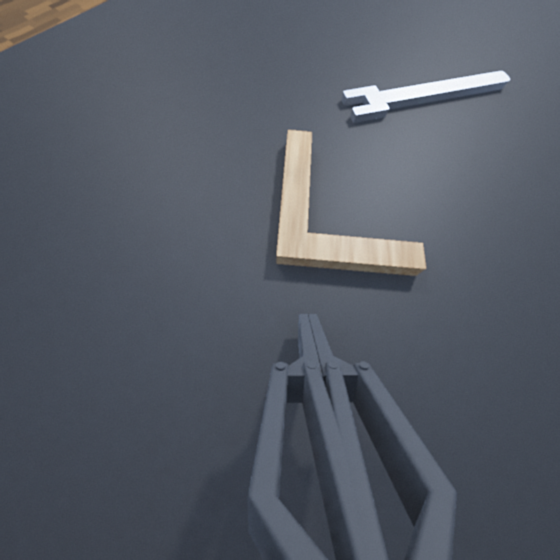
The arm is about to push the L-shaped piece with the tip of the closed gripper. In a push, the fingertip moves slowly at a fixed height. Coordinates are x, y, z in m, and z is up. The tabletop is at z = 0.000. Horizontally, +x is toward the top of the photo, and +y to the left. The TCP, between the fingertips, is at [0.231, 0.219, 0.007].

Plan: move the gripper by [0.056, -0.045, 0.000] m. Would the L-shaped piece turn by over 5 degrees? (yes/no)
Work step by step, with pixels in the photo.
The push goes from [307, 325] to [364, 252].
In the photo, it goes mostly up.
The center of mass is at [321, 217].
The push's line passes right of the center of mass.
Pushing up, right of the center of mass, turns it counterclockwise.
Answer: yes
